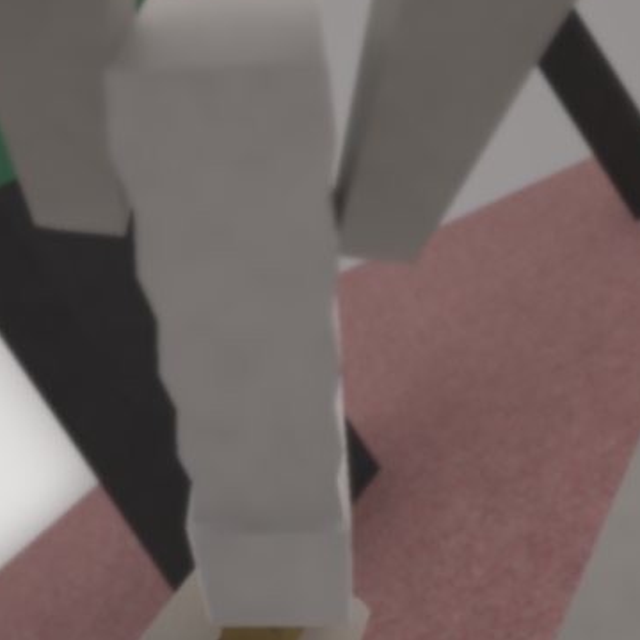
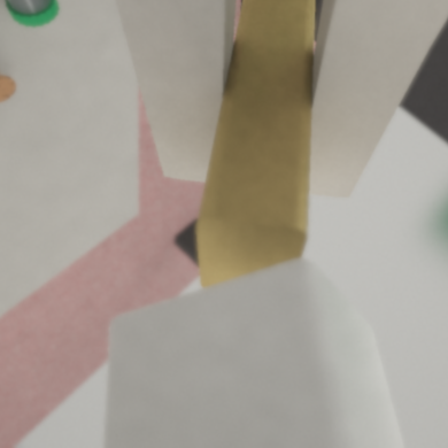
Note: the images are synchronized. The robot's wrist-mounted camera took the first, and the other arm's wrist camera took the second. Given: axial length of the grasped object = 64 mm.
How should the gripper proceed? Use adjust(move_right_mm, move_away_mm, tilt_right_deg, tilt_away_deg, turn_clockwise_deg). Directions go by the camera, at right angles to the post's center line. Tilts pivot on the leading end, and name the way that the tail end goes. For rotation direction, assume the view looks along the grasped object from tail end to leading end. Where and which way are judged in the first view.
adjust(1.5, -1.0, 12, -4, 28)
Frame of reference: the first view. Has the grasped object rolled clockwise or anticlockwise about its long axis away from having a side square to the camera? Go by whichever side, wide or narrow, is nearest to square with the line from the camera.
clockwise
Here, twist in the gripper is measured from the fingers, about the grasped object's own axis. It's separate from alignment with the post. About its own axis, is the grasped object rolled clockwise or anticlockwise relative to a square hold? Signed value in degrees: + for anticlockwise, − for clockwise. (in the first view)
-1
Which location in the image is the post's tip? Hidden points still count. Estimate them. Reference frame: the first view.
(285, 568)
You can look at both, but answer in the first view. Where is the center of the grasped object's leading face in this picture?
(281, 538)
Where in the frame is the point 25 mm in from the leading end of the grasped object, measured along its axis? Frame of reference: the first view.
(265, 396)
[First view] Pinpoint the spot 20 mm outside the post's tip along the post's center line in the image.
(309, 488)
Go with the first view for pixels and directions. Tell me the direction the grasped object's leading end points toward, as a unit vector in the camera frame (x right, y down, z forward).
[0.07, 0.82, 0.57]
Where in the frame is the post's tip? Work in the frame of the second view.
(248, 263)
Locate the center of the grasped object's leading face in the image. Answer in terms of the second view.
(261, 323)
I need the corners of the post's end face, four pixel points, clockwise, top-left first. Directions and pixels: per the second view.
(195, 216), (310, 229), (288, 299), (200, 290)
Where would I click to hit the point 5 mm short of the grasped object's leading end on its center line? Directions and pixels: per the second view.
(269, 384)
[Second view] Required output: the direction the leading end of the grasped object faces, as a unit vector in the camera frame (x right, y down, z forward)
[-0.16, -0.80, 0.57]
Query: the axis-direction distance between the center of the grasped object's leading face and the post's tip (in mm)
5.2
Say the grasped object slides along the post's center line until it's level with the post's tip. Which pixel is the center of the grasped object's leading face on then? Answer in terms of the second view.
(266, 268)
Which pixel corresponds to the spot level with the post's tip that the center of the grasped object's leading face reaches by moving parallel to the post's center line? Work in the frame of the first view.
(276, 557)
